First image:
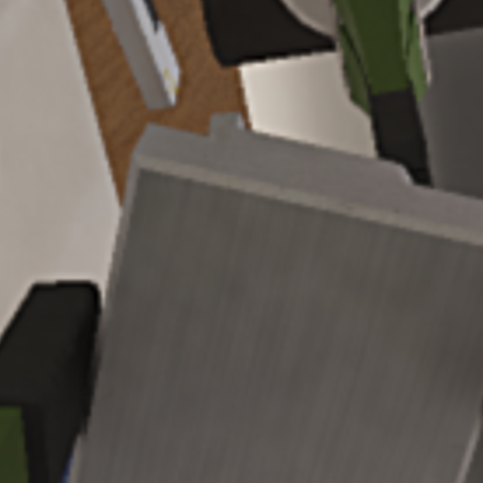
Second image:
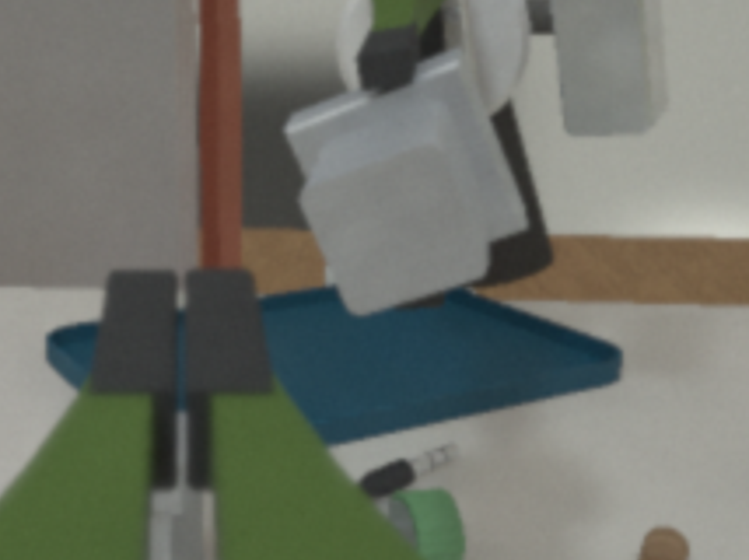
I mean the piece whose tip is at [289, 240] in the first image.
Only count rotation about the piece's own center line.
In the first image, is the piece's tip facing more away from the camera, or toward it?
away
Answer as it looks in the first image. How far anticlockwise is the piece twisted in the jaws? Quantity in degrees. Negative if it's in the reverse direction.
-14
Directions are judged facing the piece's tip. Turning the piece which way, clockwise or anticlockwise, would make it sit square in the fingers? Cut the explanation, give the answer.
clockwise
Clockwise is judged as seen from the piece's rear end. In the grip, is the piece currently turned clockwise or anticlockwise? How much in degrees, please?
clockwise, 14 degrees
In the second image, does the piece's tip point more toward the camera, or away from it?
toward
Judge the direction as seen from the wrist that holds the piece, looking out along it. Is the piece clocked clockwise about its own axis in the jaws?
yes
